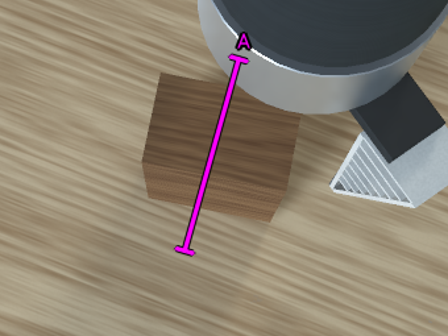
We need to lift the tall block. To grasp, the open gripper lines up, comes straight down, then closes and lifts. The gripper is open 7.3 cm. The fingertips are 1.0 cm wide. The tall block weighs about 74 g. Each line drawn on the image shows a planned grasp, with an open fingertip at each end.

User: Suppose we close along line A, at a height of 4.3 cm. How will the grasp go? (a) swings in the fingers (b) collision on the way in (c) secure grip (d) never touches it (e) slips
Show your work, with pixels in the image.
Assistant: Open fingertips: [184, 250] and [238, 59]
Way in: clear.
The fingers overlap it by 3.9 cm from their tips.
Width at the pads: 3.1 cm
Once gripped, the pads press on it head-on.
Weight: about 74 g
Center of mass: [219, 153], 0.3 cm horizontally from the middle of where it's gripped
The pads can hold that.
Answer: c
